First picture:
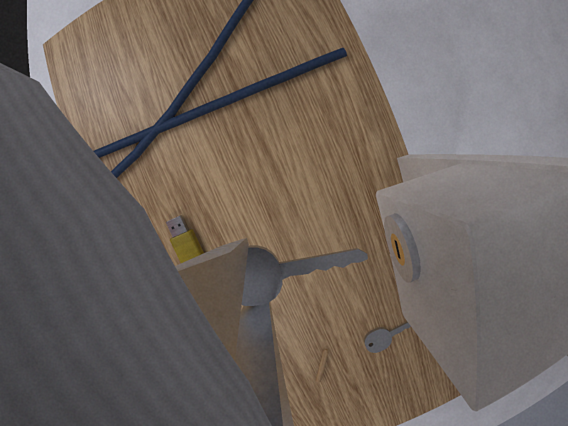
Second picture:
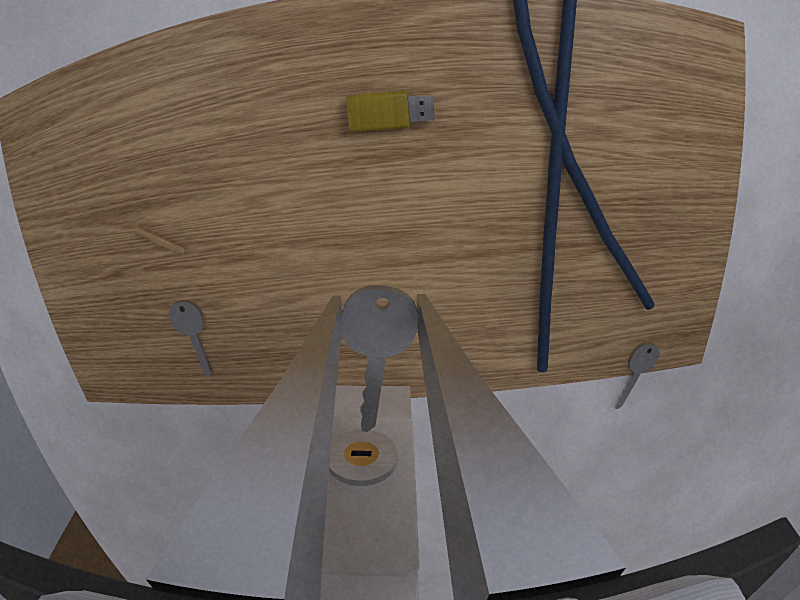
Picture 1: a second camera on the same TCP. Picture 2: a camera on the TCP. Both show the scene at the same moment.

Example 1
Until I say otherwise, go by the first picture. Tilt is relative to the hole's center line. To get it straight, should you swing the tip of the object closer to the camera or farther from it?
closer

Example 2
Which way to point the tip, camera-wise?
Toward the camera.

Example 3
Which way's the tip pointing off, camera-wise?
Away from the camera.

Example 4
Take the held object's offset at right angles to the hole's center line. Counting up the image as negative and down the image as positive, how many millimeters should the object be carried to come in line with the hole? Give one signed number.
+2 mm

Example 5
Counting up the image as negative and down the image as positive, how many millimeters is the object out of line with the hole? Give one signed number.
-2 mm

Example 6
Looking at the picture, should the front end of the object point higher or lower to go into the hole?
higher

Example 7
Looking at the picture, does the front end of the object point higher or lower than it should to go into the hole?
lower
